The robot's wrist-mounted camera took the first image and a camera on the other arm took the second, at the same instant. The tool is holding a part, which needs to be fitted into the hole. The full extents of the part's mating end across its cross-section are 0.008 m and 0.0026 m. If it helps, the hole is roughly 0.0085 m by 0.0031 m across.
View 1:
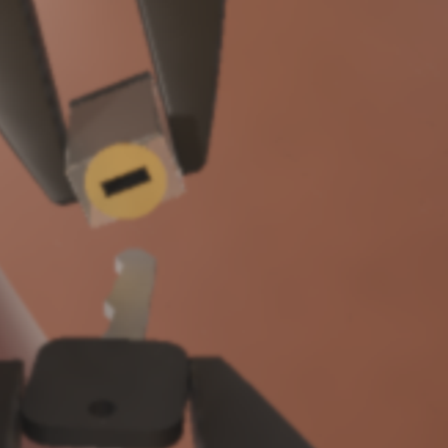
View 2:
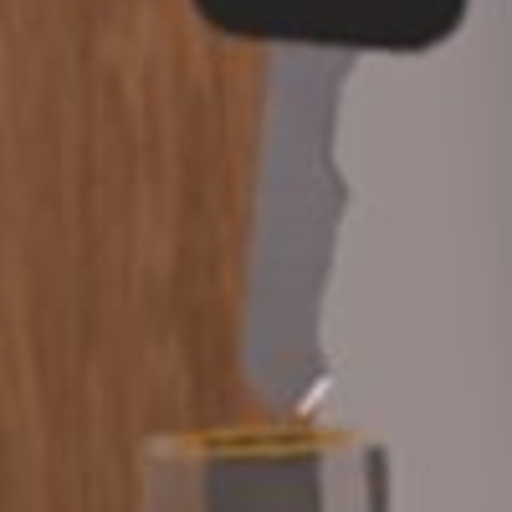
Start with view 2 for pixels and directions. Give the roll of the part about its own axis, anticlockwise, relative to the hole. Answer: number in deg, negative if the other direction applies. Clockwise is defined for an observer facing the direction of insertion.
-22
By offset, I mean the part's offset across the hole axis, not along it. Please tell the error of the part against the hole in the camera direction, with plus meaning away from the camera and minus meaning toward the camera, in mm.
+14 mm
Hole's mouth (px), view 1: (125, 181)
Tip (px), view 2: (287, 409)
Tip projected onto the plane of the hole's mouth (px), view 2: (287, 414)
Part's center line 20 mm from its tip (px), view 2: (310, 167)
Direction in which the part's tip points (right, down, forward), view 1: [0.08, -0.43, 0.90]
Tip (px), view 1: (134, 255)
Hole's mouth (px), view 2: (260, 441)
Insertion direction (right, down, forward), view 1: [-0.06, -0.40, 0.91]
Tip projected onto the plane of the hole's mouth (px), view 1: (134, 254)
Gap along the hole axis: 0 mm
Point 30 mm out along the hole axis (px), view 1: (132, 259)
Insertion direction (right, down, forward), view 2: [0.04, 1.00, 0.07]
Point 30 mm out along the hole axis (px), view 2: (243, 44)
